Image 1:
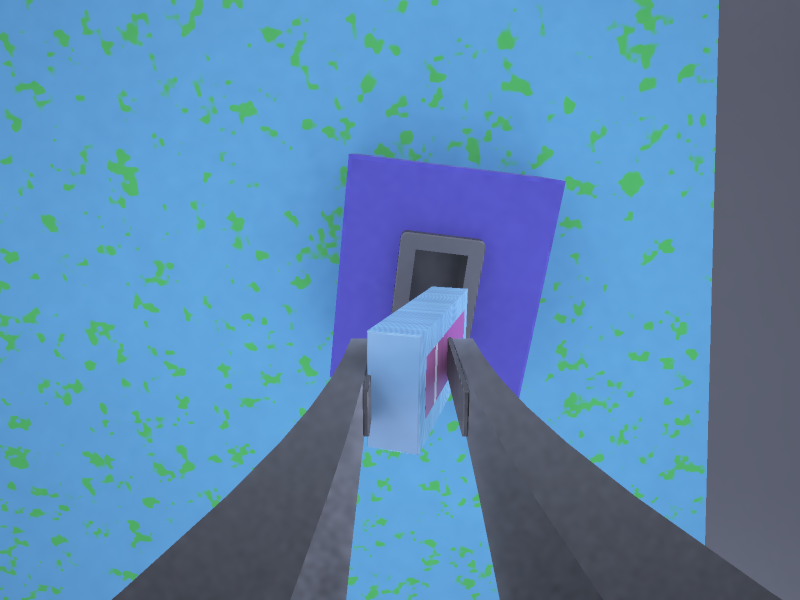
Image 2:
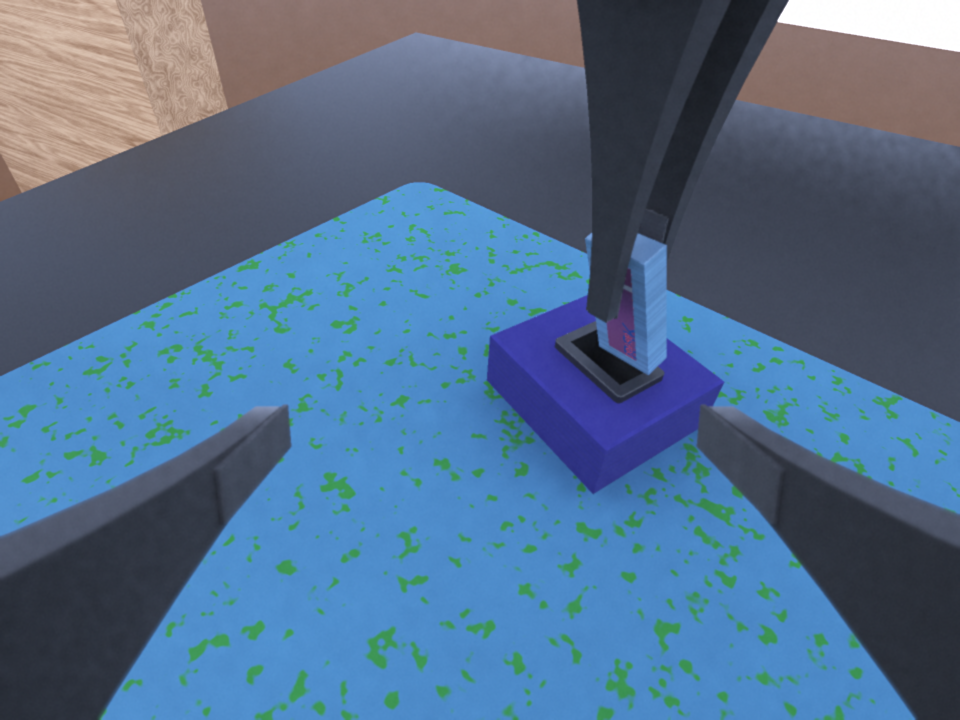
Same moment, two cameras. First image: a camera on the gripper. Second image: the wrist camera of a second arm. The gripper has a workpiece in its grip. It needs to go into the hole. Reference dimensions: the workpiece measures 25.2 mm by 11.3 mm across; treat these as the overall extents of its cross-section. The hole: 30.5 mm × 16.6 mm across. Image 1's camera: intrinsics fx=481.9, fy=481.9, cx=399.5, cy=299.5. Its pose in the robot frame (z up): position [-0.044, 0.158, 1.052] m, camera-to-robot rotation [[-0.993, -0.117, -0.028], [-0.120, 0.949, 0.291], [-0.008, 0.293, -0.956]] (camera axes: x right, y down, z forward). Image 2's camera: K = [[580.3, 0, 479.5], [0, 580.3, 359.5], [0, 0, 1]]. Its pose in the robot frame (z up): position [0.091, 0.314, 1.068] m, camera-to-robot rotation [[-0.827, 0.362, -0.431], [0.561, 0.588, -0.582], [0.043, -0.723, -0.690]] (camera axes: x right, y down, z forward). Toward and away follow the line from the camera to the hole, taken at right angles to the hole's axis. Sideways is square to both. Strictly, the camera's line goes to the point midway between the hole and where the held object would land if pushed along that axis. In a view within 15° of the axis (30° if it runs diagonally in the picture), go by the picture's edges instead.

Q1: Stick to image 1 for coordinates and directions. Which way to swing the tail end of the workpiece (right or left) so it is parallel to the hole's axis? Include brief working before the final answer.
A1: Leading end at [448, 326]
50 mm back along its center line: [404, 379]
If it were straight, that would be at [469, 406]
The difference has a component of 56.3 px left
At about 4.59 px/mm, that's 56.3 / 4.59 = 12.3 mm
Its tail end leans asin(12.3 / 50) = 14° that way, so its leading end points right
Final answer: Right
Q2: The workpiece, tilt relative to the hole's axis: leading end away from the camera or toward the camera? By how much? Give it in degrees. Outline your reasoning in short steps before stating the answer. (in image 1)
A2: Leading end at [448, 326]
50 mm back along its center line: [404, 379]
If it were straight, that would be at [469, 406]
The difference has a component of 34.9 px toward the camera
At about 4.14 px/mm, that's 34.9 / 4.14 = 8.4 mm
Its tail end leans asin(8.4 / 50) = 10° that way, so its leading end points away from the camera
Final answer: Away, 10°
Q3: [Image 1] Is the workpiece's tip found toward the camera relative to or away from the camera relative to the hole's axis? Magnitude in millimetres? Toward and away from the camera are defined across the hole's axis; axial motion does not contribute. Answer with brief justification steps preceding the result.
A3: Image 1: leading end at [448, 326], hole at [435, 298]
Image 2: leading end at [632, 352], hole at [608, 355]
Let g be the gap along the axis, d the offset away from image 1's camera, and s the offset to the right in image 1
s ≈ 2.1 mm
In image 1 it looks 9.5 mm out along the axis: 0.3 g + 0.95 d - 0.02 s = 9.5
In image 2 it looks 3.6 mm out along the axis: 0.75 g - 0.18 d + 0.63 s = 3.6
Solving: g = 5.1 mm, d = 8.4 mm
Final answer: Away, 8.4 mm
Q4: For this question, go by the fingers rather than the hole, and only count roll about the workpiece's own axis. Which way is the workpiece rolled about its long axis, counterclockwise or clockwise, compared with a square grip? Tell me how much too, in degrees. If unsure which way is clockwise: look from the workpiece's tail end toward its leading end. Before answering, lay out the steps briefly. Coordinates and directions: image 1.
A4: Across its leading end, its midline runs from [431, 325] to [466, 328]
Square in the fingers, that would run from [431, 325] to [466, 327]
So it's rolled about 1° clockwise
Final answer: Clockwise, 1°
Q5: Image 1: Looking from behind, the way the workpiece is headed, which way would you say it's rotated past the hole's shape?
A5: Counterclockwise.
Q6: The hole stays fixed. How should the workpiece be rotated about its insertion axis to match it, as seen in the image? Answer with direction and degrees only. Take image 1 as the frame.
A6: clockwise 7 degrees
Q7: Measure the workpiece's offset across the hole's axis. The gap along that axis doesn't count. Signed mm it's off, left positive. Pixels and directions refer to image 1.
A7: -2.1 mm
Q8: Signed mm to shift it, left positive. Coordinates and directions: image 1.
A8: 2.1 mm
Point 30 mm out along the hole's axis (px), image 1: [442, 332]
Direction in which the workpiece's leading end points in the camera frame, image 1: [0.29, -0.18, 0.94]
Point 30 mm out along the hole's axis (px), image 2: [624, 298]
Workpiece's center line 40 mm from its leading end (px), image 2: [627, 281]
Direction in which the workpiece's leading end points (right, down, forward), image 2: [0.24, 0.63, 0.74]
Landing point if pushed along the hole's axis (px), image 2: [629, 361]
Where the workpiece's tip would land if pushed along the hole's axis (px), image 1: [447, 321]
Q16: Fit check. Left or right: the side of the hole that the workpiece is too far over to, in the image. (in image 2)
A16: Right
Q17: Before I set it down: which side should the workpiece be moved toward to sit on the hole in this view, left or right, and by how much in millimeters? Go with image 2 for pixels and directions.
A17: Left, 8.7 millimeters
